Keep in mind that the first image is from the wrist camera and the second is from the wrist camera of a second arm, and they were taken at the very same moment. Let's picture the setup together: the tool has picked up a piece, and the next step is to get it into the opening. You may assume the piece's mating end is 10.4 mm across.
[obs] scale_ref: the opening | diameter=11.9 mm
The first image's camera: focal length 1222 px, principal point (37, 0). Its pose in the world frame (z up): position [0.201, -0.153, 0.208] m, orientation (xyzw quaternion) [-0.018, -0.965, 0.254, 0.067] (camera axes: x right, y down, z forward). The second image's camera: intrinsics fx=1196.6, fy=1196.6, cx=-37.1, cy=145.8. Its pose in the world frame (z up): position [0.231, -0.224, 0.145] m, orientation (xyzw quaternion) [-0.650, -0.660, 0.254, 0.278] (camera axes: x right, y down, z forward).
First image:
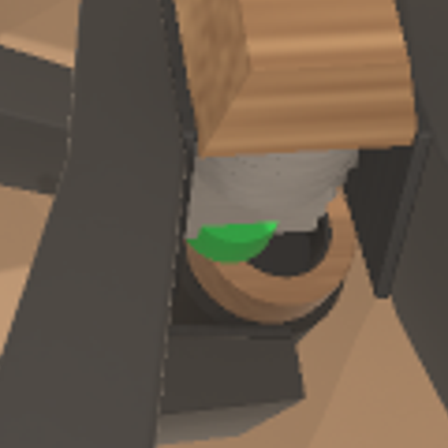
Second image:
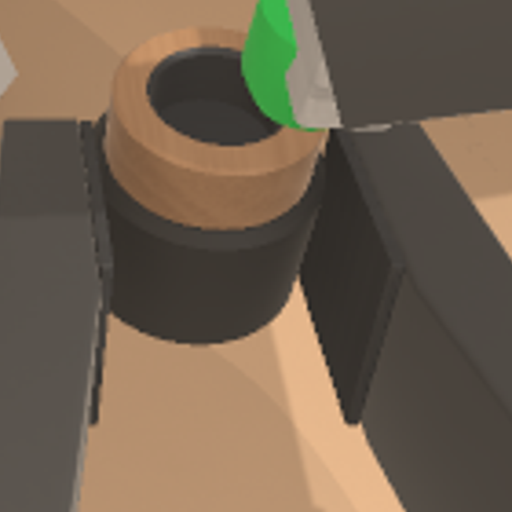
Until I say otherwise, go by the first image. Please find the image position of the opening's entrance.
(278, 224)
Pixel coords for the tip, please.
(222, 224)
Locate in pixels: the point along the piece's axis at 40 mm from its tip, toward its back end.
(295, 57)
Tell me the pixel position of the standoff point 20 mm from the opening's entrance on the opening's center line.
(332, 154)
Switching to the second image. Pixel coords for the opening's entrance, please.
(219, 94)
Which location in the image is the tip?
(301, 92)
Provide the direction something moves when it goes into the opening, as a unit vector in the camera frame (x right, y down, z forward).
[0.00, 0.70, 0.72]
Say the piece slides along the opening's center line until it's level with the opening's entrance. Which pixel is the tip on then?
(278, 174)
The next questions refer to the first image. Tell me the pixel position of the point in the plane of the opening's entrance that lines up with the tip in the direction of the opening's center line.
(202, 254)
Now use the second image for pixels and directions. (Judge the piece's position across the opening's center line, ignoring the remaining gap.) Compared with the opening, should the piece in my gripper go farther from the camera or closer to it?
It should go farther from the camera.
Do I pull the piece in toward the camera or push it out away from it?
Push it out away from the camera, 8.2 mm.
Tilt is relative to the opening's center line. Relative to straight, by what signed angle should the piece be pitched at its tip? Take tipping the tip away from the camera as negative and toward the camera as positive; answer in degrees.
+5°
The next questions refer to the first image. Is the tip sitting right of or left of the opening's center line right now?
left
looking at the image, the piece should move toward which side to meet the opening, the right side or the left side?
the right side
